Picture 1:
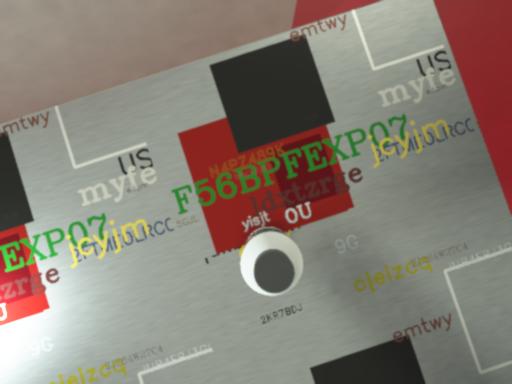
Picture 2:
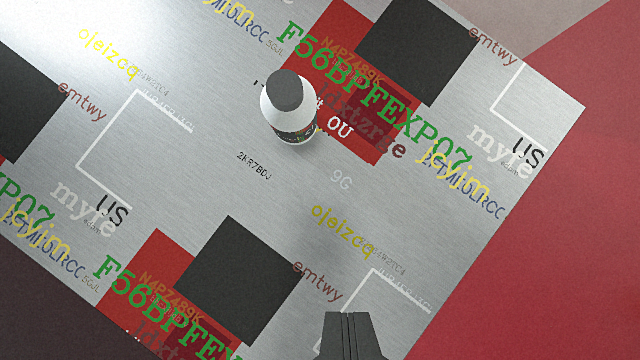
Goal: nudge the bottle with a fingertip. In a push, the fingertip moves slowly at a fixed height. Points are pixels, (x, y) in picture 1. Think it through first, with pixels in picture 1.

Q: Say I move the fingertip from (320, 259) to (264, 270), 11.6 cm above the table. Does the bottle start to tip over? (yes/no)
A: Center of mass: (270, 257)
The push is 11.6 cm up, and the edge of the base is 2.4 cm past the center of mass.
Tipping takes table friction over about 0.2, and most tables have more.
Answer: yes
